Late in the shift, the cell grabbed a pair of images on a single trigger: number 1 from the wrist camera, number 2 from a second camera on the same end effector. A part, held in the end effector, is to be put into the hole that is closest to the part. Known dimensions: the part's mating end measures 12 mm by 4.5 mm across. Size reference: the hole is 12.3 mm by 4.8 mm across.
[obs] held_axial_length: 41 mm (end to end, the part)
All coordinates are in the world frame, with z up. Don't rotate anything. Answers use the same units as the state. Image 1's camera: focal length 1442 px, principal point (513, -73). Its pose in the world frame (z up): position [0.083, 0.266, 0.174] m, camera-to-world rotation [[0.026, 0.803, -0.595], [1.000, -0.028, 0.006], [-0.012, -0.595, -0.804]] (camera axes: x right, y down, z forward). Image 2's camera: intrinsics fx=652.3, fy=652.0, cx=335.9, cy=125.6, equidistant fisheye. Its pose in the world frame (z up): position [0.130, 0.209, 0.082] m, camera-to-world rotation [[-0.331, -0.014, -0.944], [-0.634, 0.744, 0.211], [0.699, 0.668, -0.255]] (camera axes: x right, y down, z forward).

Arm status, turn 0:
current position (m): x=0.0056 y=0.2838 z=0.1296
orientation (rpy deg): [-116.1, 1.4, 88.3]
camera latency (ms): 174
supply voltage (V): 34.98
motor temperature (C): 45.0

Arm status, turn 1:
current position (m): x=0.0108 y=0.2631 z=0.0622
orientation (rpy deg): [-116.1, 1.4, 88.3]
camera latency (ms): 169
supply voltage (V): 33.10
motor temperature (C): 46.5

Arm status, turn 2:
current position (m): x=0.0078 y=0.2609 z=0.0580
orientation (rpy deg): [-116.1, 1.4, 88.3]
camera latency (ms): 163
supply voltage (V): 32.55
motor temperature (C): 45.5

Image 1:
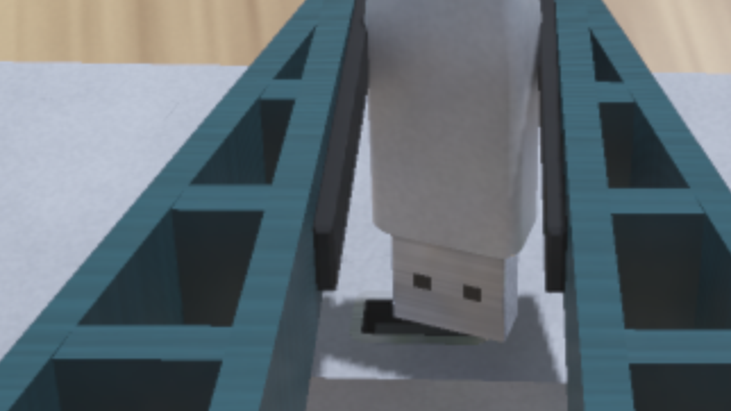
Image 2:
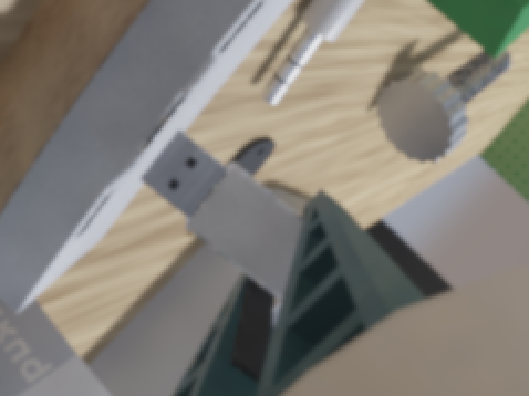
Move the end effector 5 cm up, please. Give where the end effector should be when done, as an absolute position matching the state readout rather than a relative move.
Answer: x=0.0078 y=0.2609 z=0.1080
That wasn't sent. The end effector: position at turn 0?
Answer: x=0.0056 y=0.2838 z=0.1296
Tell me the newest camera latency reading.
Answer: 163 ms
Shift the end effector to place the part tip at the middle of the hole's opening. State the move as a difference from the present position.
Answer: x=-0.0015 y=-0.0038 z=-0.0039
